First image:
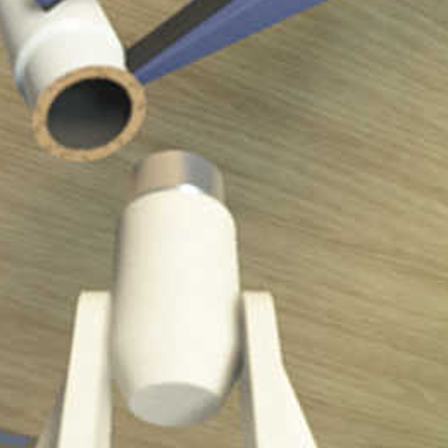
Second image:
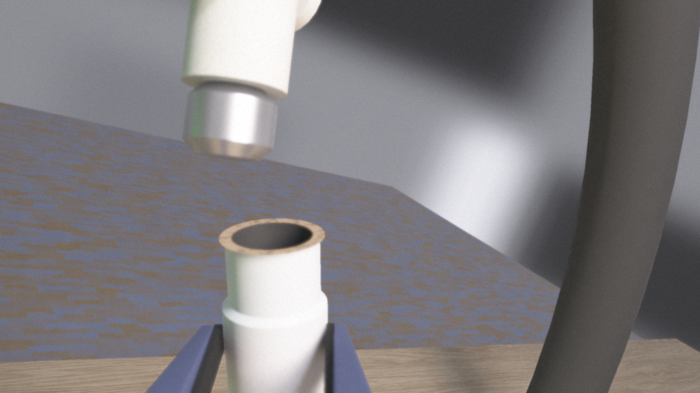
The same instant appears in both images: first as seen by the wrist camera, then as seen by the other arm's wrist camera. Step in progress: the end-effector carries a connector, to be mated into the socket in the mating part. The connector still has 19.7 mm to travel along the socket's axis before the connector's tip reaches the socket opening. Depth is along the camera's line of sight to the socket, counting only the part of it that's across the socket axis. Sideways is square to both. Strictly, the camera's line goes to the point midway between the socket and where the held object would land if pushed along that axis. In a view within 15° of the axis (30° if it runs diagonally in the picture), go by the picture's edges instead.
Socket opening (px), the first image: (89, 115)
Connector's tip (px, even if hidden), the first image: (174, 176)
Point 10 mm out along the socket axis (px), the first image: (103, 145)
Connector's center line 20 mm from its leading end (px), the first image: (174, 258)
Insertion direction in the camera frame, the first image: [-0.28, -0.70, 0.66]
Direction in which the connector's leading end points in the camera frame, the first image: [0.04, -0.76, 0.65]
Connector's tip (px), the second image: (226, 157)
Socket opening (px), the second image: (272, 235)
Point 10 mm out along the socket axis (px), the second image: (270, 192)
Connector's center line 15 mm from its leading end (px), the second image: (235, 83)
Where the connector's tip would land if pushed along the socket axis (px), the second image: (232, 249)
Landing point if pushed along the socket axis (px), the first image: (142, 114)
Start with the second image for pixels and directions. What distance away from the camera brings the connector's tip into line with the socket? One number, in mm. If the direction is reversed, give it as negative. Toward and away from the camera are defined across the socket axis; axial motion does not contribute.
7
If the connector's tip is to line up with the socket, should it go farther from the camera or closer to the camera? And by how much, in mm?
7 mm farther
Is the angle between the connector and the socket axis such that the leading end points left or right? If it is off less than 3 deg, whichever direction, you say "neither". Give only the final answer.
Left
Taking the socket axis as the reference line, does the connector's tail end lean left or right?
Right
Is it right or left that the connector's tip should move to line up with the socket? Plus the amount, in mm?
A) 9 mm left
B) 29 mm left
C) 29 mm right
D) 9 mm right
D
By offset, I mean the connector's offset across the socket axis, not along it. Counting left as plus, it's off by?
9 mm
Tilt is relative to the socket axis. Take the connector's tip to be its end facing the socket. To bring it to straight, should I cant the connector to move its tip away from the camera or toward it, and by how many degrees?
Tip away from the camera, 16.9°
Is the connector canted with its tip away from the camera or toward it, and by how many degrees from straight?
Tip toward the camera, 16.9°
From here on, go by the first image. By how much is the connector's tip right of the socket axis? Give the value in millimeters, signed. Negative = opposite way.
10
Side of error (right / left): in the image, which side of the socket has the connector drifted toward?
Right
